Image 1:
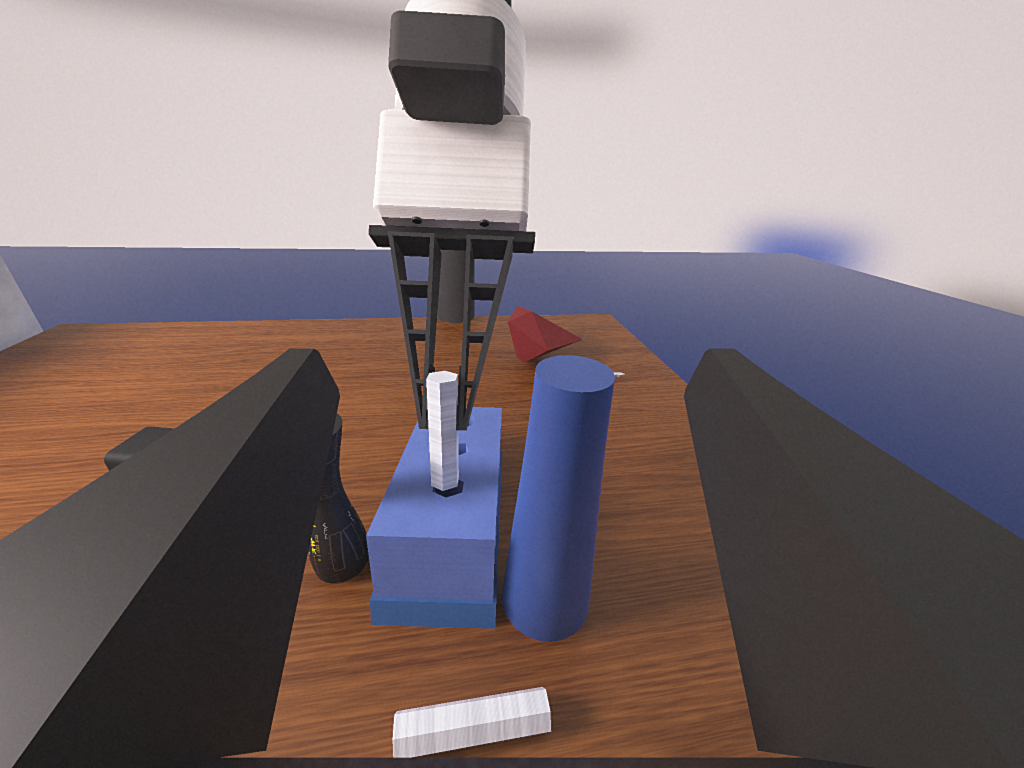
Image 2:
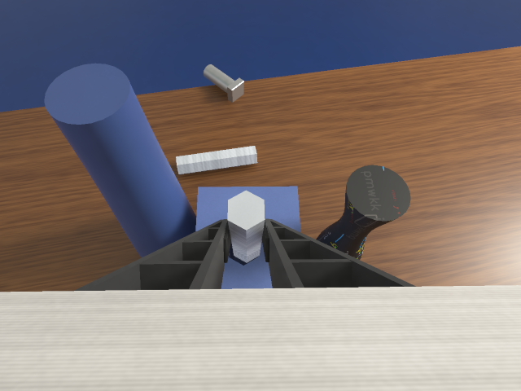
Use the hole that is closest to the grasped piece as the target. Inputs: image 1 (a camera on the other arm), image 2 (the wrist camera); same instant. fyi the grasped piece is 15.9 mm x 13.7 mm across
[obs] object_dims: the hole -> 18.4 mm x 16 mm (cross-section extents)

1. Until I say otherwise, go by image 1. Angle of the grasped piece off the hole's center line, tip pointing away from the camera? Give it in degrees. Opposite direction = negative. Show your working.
If it were straight, the grasped piece would be seen about 53° from end-on
It's seen about 53° from end-on
Its tail end leans 53 - 53 = 0°
=> 0

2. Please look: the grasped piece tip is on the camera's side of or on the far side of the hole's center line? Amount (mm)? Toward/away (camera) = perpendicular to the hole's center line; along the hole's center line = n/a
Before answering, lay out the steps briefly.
Image 1: tip at (445, 481), hole at (448, 486)
Image 2: tip at (246, 248), hole at (243, 248)
Let g be the gap along the axis, d the offset away from image 1's camera, and s the offset to the right in image 1
s ≈ -1.6 mm
In image 1 it looks 2.8 mm out along the axis: 0.79 g + 0.61 d = 2.8
In image 2 it looks 0.2 mm out along the axis: 0.23 g - 0.97 d - 0.11 s = 0.2
Solving: g = 3.0 mm, d = 0.7 mm
=> Far side, 0.7 mm

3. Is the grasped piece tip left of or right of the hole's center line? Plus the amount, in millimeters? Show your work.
Tip at (445, 481), hole at (448, 486)
Gap along the axis ≈ 3.0 mm
Pushed straight in, it lands at (445, 486)
Its miss has a component of 3.0 px left
Scale that way ≈ 1.86 px/mm
Offset = 3.0 / 1.86 = 1.6 mm
=> Left, 1.6 mm

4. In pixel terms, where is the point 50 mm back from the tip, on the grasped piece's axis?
(442, 398)

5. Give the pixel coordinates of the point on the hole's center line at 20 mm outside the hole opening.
(447, 455)

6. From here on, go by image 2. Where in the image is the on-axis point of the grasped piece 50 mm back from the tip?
(246, 219)

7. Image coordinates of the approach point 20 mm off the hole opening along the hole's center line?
(243, 239)

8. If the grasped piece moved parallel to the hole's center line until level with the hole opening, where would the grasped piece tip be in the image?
(246, 249)
